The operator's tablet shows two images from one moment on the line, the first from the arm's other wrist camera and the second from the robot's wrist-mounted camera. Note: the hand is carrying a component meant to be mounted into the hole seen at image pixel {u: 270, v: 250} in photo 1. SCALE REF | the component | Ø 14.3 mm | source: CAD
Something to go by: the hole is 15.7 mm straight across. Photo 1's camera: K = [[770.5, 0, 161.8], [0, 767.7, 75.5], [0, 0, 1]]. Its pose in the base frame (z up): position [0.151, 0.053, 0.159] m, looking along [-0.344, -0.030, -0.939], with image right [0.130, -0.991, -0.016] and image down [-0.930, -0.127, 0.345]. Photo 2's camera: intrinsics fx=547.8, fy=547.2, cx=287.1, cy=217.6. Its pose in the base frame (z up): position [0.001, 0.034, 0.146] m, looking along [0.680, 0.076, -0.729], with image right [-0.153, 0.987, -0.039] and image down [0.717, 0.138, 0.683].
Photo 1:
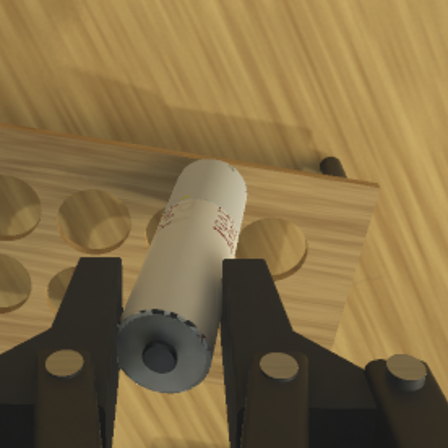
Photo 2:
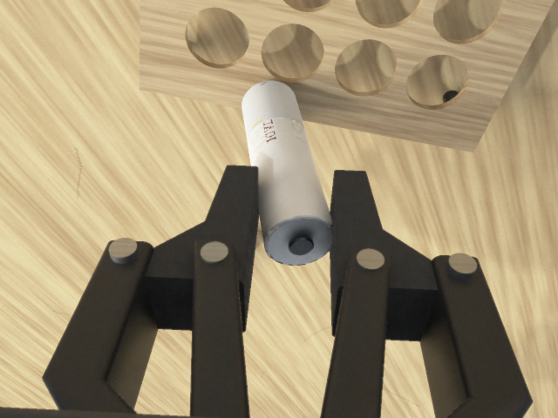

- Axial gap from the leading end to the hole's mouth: 3.1 mm
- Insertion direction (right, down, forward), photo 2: [0.04, -0.68, 0.73]

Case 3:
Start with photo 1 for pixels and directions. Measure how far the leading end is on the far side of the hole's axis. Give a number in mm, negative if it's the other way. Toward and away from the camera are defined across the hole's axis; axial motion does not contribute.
-17.8

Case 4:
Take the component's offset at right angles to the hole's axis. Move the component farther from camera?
Yes
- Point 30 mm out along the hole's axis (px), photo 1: (290, 345)

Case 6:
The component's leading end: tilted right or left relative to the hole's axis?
Right
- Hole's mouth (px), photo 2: (217, 39)
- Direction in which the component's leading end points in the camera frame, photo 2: [-0.15, -0.69, 0.71]
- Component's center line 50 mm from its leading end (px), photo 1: (160, 354)
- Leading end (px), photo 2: (269, 104)
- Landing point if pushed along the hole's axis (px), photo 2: (269, 98)
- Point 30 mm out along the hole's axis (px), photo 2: (197, 104)
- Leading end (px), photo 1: (211, 190)
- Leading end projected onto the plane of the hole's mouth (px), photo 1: (211, 183)
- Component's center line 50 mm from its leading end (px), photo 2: (300, 242)

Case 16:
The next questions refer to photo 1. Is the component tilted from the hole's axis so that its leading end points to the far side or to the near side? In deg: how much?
Far side, 2.7°

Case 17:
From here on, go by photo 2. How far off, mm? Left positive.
-15.9 mm

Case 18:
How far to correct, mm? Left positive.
15.9 mm
